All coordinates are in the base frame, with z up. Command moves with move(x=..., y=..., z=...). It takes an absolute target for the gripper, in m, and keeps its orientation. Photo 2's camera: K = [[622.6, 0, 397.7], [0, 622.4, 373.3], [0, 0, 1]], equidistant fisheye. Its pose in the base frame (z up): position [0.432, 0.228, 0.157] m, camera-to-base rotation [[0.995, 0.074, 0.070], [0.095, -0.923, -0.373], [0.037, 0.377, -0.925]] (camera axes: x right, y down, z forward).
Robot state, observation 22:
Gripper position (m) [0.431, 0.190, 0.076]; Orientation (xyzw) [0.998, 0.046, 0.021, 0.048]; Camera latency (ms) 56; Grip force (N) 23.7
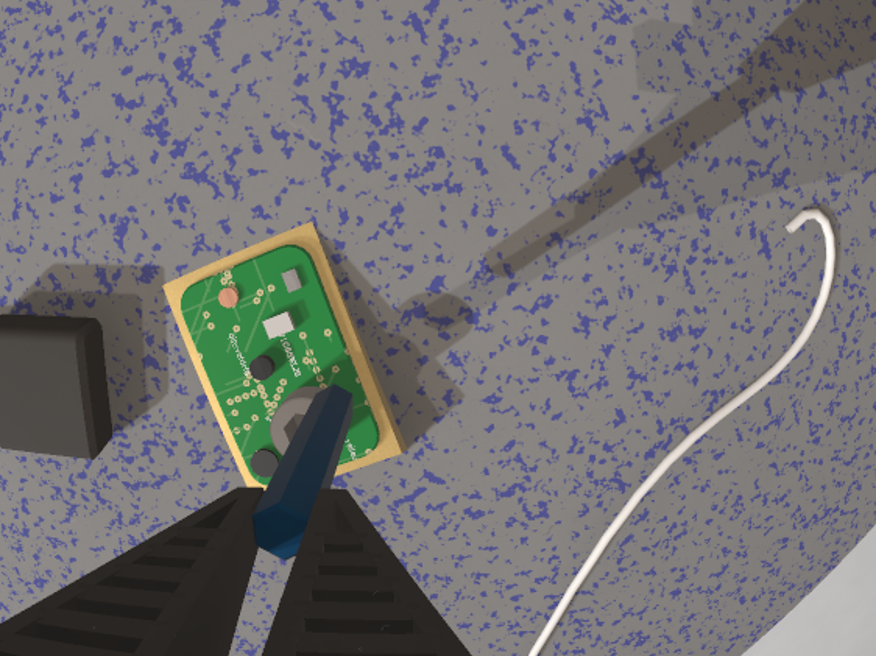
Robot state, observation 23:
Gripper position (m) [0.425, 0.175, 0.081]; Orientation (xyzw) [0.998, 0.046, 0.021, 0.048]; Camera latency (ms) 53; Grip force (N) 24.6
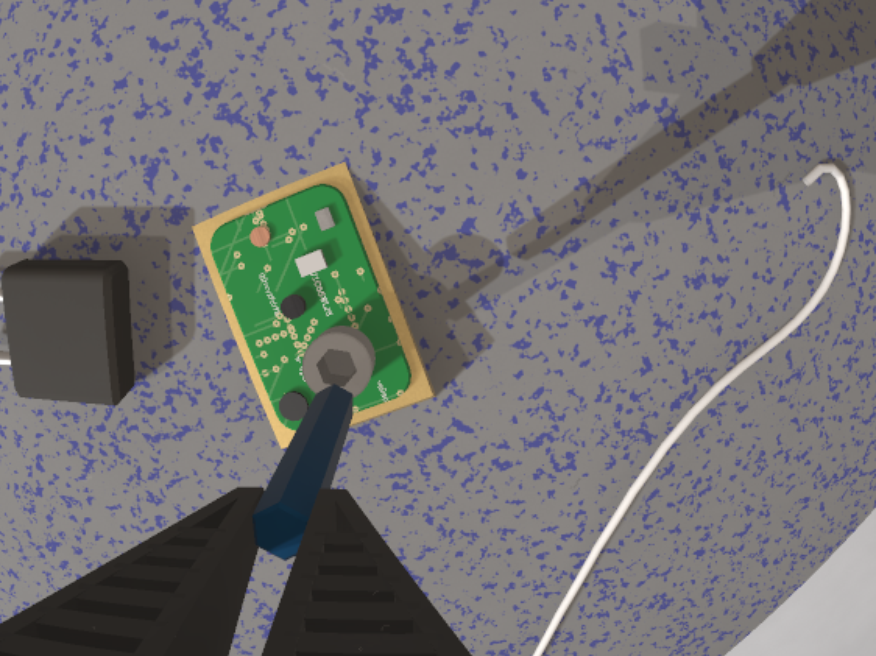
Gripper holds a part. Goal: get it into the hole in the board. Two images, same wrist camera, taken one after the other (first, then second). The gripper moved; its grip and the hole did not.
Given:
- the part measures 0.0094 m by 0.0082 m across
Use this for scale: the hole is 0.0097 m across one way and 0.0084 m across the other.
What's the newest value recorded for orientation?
[0.998, 0.046, 0.021, 0.048]

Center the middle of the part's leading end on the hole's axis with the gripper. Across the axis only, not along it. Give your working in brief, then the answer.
Now at [0.425, 0.175, 0.081]
Move by [-0.001, 0.006, -0.001]
x: 0.425 - 0.001 = 0.424
y: 0.175 + 0.006 = 0.181
z: 0.081 - 0.001 = 0.080
Final answer: move(x=0.424, y=0.181, z=0.080)

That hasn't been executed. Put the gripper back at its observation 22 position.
move(x=0.431, y=0.190, z=0.076)

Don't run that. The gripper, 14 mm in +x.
move(x=0.439, y=0.175, z=0.081)
